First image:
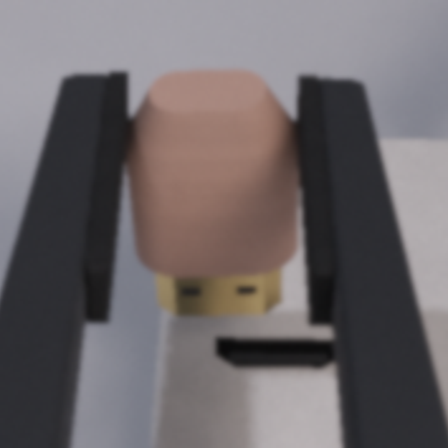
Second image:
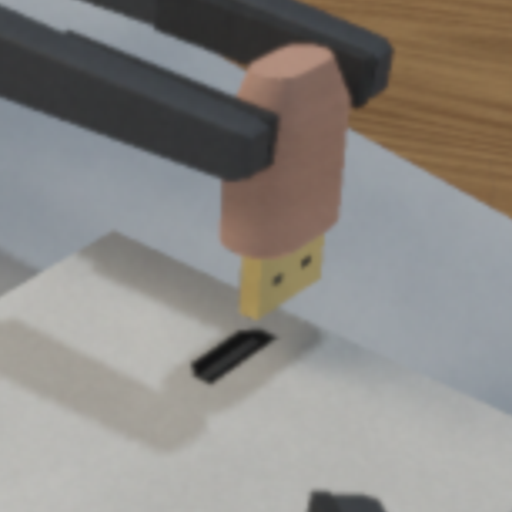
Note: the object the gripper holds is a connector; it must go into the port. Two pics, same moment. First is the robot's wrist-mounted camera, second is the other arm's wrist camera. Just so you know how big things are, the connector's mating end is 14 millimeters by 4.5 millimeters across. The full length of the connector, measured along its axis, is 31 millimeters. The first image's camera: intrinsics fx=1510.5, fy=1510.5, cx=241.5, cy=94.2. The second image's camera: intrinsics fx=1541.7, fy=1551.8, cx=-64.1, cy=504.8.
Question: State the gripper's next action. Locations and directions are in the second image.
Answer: Swing the connector's upper end 3 degrees to the right and 5 degrees toward the viewer, pivoting on its tip. Shift the connector 4.8 mm to the left and 4.8 mm toward the viewer. Then slide it straight in.
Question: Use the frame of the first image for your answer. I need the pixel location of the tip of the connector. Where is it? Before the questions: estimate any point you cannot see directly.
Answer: (220, 302)
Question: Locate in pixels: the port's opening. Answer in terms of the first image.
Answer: (278, 352)
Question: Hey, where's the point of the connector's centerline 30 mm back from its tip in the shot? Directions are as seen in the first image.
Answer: (208, 96)
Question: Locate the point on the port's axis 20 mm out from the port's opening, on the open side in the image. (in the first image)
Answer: (283, 215)
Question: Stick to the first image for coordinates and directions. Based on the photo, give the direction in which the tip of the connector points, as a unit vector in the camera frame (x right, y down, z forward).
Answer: [0.03, 0.77, 0.63]
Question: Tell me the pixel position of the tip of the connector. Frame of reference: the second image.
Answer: (275, 295)
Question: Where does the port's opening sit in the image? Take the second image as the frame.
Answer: (230, 353)
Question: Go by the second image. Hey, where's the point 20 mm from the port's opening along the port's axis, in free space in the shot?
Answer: (245, 218)
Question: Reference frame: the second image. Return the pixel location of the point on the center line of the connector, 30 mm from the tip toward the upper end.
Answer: (290, 67)
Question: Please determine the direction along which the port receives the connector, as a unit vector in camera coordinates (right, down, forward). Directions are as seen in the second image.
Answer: [0.03, 0.75, 0.66]
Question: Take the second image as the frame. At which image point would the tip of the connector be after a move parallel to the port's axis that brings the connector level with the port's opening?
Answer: (269, 336)
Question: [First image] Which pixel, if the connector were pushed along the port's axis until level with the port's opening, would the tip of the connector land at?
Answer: (220, 343)
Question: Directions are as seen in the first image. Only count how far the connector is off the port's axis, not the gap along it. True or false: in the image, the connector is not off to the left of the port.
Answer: False
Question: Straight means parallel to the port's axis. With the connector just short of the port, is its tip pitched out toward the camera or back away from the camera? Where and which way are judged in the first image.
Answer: Back away from the camera
